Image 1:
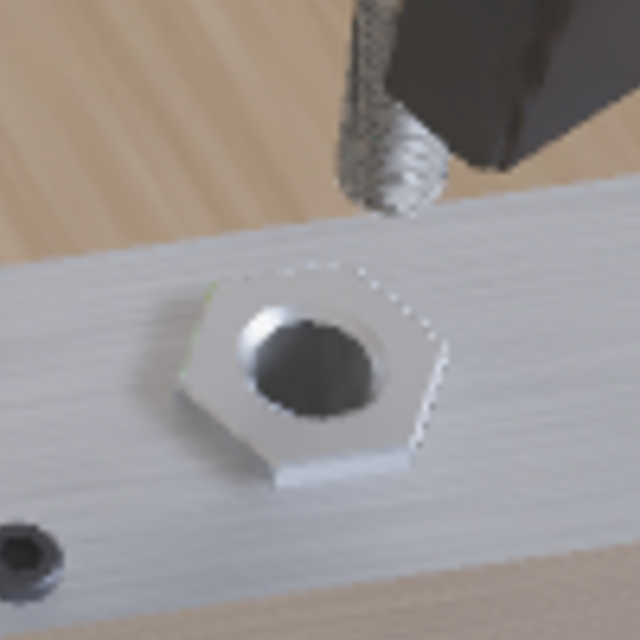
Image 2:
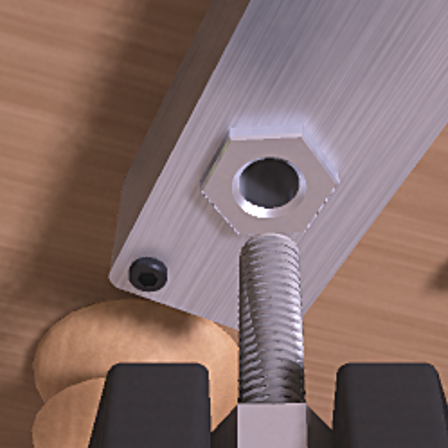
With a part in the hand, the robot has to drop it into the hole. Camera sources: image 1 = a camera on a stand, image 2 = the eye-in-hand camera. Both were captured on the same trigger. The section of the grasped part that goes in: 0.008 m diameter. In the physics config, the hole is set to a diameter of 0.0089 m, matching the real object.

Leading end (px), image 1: (390, 173)
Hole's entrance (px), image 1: (313, 361)
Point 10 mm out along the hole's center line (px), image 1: (335, 274)
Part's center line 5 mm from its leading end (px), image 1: (396, 132)
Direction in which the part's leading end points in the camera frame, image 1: [0.13, 0.50, 0.86]
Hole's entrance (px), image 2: (269, 188)
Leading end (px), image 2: (269, 253)
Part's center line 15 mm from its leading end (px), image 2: (271, 344)
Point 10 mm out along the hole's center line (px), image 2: (269, 232)
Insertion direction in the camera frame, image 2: [0.00, -0.73, 0.68]
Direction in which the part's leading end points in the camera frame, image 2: [0.00, -0.80, 0.60]
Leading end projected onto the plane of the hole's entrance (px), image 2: (268, 167)
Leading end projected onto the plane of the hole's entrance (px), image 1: (348, 336)
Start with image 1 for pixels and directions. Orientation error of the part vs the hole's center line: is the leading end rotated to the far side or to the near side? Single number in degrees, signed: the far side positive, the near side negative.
5
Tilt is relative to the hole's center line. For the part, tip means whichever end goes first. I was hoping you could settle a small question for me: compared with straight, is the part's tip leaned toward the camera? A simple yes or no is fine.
No
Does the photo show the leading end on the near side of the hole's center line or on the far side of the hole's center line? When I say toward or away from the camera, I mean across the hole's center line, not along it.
Far side
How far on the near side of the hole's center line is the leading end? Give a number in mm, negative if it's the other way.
-3.0
